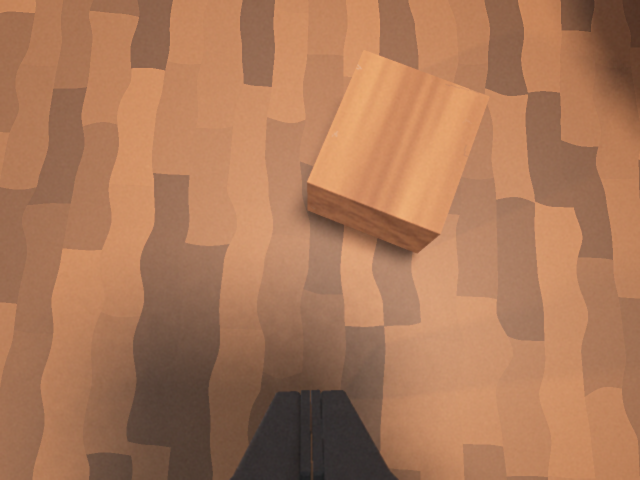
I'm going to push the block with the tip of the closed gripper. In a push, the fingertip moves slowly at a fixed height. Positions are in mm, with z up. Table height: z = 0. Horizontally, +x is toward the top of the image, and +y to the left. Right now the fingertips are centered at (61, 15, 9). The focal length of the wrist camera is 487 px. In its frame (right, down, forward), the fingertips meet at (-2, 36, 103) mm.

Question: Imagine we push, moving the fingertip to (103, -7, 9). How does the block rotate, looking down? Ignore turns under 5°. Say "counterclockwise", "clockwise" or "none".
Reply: counterclockwise

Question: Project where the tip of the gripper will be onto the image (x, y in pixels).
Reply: (409, 217)

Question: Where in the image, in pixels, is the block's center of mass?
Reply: (392, 157)
